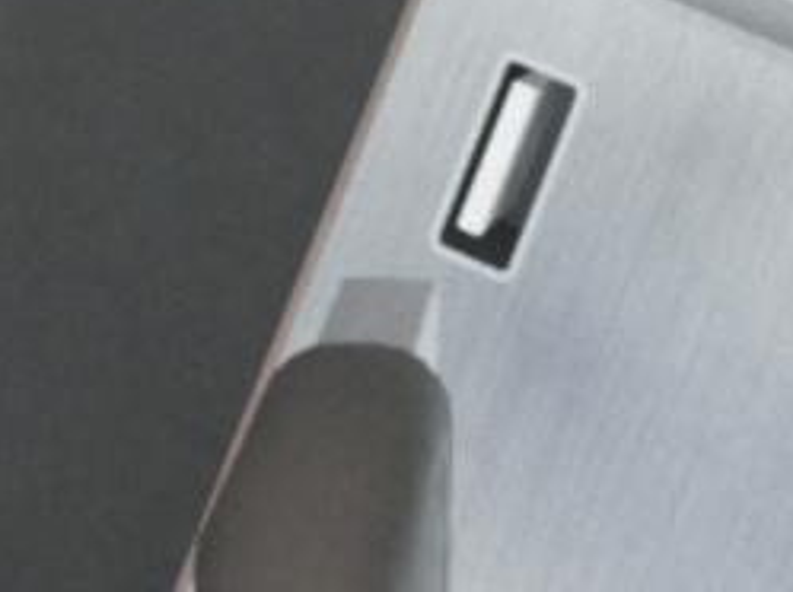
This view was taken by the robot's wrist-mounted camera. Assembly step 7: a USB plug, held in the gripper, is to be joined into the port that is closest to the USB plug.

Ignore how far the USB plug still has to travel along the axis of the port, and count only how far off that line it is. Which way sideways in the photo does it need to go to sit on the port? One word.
left
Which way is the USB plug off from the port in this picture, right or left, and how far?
Right, 2.1 mm
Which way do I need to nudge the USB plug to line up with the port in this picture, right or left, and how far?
Left, 2.1 mm
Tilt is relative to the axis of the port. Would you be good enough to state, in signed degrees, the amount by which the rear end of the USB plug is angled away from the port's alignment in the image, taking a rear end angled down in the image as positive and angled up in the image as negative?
+6°
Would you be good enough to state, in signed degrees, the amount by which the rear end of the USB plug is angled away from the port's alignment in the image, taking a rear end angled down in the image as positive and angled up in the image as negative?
+6°
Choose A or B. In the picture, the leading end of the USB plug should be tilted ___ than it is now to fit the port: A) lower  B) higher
A
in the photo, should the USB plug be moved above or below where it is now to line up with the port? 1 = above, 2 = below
1
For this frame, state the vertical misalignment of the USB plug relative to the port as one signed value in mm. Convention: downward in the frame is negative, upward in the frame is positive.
-4.9 mm
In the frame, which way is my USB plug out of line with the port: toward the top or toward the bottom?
bottom
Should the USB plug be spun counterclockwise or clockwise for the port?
Clockwise
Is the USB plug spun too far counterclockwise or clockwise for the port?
Counterclockwise
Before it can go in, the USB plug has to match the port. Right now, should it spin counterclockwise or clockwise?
clockwise
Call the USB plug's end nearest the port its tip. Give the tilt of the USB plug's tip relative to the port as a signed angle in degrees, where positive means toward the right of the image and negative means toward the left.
-8°
